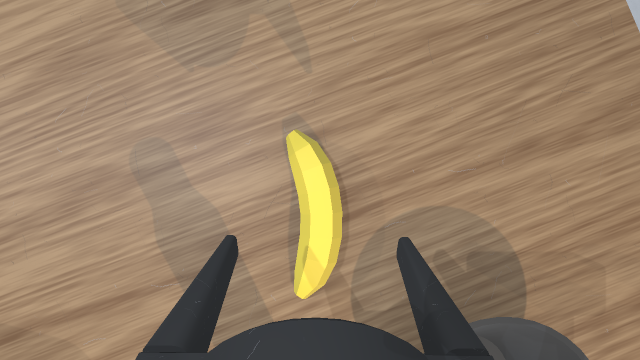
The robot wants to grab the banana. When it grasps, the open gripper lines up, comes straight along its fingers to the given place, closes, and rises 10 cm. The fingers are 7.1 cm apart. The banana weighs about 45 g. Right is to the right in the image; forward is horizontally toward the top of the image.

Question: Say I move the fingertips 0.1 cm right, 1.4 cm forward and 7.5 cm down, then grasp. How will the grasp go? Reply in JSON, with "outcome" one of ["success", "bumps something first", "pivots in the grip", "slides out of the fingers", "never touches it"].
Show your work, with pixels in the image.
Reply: Open fingertips: (267, 204) and (370, 206)
Their height above the table: 1.1 cm
Way in: clear.
The fingers overlap it by 2.0 cm from their tips.
Width at the pads: 2.9 cm
Once gripped, the pads press on it about 10° from head-on.
Weight: about 45 g
Center of mass: (315, 213)
The pads can hold that.
Answer: {"outcome": "success"}

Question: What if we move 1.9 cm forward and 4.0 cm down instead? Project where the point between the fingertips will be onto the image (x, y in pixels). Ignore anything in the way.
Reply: (317, 201)

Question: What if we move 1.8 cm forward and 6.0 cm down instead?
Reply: (317, 201)

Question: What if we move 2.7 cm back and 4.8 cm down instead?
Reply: (317, 276)

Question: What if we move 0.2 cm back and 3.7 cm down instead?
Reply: (317, 237)

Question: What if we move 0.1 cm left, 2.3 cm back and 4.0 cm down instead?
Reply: (316, 274)

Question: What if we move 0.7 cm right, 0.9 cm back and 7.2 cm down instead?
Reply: (328, 239)

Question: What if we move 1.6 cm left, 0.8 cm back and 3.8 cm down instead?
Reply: (290, 247)
